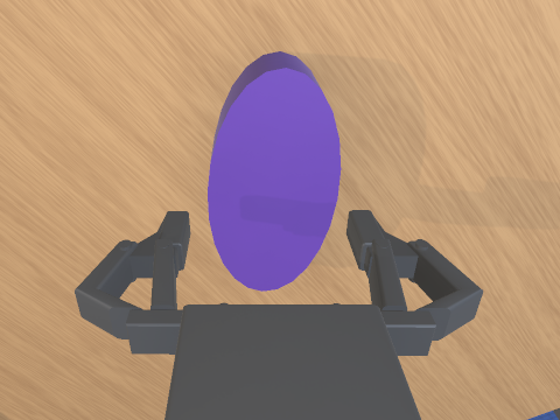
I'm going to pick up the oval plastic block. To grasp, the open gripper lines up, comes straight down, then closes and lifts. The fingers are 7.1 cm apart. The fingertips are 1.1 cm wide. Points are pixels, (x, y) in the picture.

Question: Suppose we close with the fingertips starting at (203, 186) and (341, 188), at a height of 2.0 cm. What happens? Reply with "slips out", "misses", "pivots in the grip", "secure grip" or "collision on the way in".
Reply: secure grip
